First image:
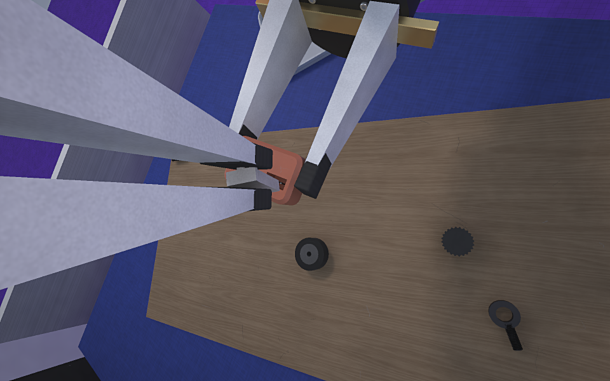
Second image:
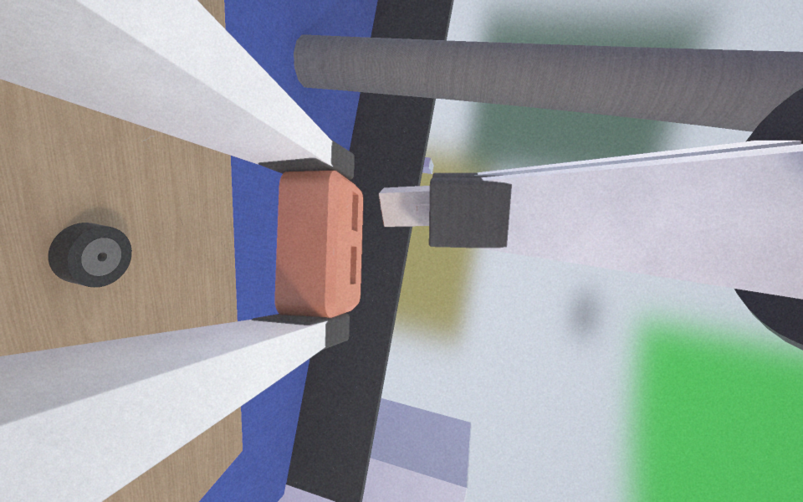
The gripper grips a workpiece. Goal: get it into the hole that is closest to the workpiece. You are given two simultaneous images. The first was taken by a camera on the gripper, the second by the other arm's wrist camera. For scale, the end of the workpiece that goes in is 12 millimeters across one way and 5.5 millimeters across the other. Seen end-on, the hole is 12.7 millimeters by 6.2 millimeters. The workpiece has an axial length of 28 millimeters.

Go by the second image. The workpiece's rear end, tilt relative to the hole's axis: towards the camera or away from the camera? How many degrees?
5° towards

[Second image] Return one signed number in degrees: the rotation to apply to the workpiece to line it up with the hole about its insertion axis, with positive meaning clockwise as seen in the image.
31

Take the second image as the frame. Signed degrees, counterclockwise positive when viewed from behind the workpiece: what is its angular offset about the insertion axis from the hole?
+31

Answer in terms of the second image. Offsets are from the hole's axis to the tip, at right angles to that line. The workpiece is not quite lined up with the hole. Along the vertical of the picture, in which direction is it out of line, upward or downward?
Upward

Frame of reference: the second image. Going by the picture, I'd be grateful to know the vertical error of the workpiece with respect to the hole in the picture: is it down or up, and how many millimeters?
Up, 1.5 mm

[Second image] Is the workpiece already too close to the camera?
No

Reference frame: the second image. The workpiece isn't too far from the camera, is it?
Yes, it is.

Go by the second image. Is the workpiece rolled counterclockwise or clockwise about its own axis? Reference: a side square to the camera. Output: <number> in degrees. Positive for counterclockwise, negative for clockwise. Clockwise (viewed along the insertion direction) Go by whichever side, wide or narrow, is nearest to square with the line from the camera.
+21

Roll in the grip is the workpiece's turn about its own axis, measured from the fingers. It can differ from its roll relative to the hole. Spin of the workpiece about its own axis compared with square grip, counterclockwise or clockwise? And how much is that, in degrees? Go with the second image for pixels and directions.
11° counterclockwise
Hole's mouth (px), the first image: (274, 181)
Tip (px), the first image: (268, 187)
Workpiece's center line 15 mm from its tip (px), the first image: (254, 182)
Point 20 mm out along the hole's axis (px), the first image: (256, 176)
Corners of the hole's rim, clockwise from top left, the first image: (267, 171), (287, 179), (282, 190), (263, 182)
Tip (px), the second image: (383, 207)
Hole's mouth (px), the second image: (355, 211)
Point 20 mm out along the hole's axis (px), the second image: (413, 211)
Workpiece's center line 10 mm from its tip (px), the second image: (411, 206)
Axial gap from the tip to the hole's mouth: 8.7 mm
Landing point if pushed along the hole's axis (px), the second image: (358, 207)
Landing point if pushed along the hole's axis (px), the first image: (275, 189)

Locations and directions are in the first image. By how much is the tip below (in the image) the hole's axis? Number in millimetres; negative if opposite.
+4.3

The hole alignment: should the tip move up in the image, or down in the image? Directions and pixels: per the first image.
Up
